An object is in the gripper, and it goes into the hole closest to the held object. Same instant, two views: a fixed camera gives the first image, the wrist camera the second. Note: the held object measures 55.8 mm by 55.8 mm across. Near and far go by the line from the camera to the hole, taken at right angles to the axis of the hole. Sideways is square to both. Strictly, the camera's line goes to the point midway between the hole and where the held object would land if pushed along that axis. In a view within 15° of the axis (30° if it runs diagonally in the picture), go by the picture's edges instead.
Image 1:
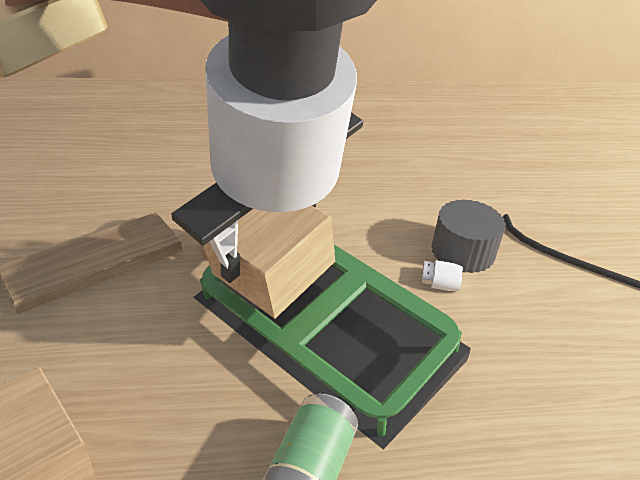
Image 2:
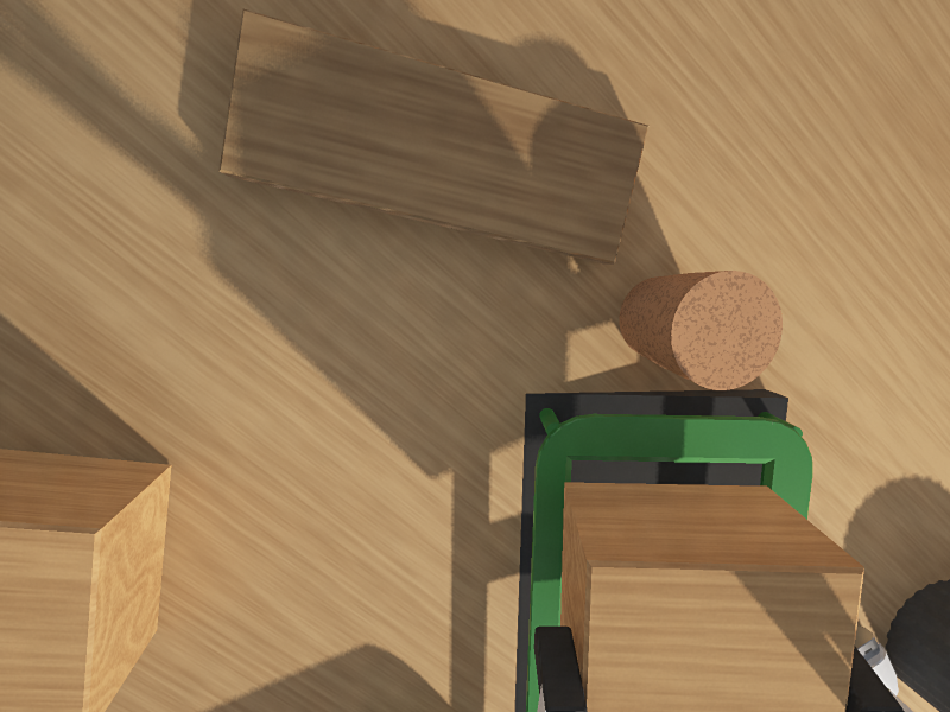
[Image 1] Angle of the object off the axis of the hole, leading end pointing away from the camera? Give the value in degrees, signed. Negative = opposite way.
+2
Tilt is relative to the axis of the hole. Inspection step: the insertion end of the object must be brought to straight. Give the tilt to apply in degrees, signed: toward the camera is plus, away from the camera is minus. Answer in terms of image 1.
2°
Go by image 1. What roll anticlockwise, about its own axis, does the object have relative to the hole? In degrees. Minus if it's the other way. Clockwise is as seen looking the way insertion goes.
+1
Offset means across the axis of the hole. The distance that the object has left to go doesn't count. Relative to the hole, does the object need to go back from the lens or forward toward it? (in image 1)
Back from the lens, 3.3 mm.
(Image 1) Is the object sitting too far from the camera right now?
No
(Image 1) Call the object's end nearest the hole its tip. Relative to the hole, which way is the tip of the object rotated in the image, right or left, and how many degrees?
Right, 2 degrees
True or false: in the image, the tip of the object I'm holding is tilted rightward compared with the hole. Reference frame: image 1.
True
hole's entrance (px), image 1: [281, 274]
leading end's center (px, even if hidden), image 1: [274, 268]
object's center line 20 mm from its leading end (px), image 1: [269, 248]
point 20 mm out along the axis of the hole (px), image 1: [278, 254]
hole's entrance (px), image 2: [663, 554]
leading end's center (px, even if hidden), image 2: [658, 574]
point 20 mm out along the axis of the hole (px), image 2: [688, 592]
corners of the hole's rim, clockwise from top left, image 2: [572, 461], [767, 465], [748, 640], [563, 638]
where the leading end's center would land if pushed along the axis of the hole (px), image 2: [646, 554]
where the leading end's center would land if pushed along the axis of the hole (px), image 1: [275, 279]
